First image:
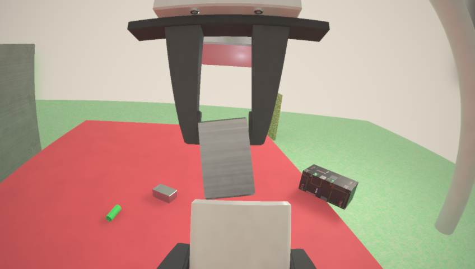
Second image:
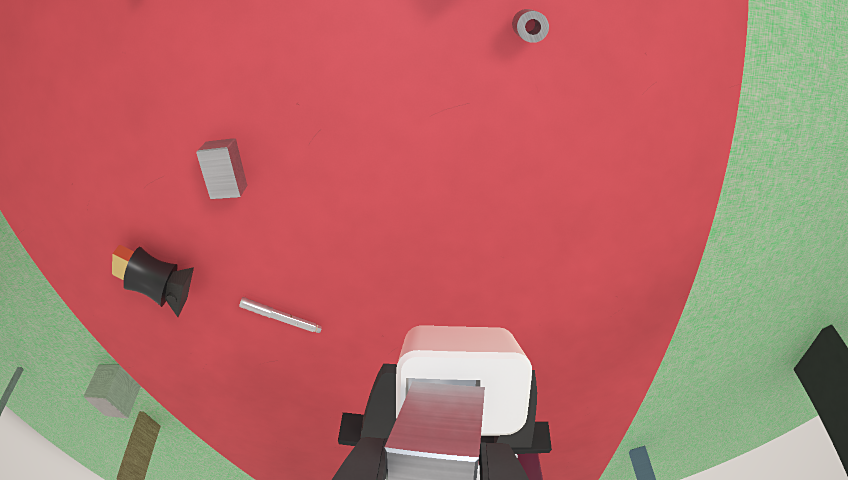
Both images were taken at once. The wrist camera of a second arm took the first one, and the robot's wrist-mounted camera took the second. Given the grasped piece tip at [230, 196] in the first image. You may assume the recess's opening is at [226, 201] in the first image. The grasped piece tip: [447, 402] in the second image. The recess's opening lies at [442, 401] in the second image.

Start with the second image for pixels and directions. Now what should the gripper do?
Tilt the grasped piece's back end 8° right and 7° towards the camera, pivoting on its tip. Move the grasped piece 2.0 mm left and 0.7 mm away from the camera. Then push it straight in.
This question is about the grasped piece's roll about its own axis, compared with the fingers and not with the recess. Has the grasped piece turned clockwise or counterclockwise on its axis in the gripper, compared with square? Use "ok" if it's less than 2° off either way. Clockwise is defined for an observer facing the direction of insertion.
ok
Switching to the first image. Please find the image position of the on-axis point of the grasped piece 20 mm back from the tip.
[226, 158]
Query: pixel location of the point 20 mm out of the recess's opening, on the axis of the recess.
[227, 163]
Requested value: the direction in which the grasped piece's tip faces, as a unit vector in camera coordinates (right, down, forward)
[0.11, 0.98, -0.17]
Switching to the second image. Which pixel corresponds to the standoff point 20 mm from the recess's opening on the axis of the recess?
[442, 428]
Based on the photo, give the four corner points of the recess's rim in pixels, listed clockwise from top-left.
[405, 377], [480, 380], [477, 423], [405, 421]
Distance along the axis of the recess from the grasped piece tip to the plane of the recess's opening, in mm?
2.5 mm
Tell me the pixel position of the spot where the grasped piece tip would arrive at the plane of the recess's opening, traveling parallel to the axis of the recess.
[447, 399]
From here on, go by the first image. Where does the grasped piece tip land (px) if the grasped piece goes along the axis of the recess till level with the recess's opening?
[230, 201]
